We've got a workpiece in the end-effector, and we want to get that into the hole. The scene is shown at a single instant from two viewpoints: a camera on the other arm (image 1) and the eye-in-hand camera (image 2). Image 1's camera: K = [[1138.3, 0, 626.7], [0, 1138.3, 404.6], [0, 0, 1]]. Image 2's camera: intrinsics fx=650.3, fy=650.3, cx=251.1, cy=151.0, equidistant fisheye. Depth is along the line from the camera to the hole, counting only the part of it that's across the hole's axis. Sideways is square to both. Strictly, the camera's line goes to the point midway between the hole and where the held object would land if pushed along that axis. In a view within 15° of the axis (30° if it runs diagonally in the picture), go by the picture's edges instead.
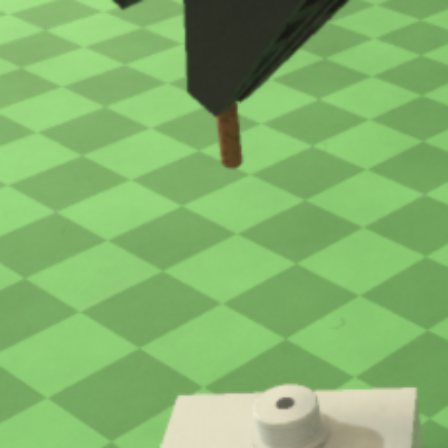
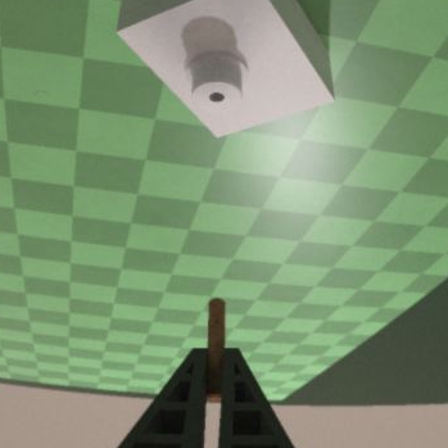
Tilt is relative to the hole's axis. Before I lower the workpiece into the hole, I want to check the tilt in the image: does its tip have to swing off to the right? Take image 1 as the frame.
Yes
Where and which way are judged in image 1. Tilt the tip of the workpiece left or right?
Right
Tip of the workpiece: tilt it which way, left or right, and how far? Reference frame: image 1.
5° to the right
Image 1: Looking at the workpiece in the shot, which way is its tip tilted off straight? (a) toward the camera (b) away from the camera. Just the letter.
b
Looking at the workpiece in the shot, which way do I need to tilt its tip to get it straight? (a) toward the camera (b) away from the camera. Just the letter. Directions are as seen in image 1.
a
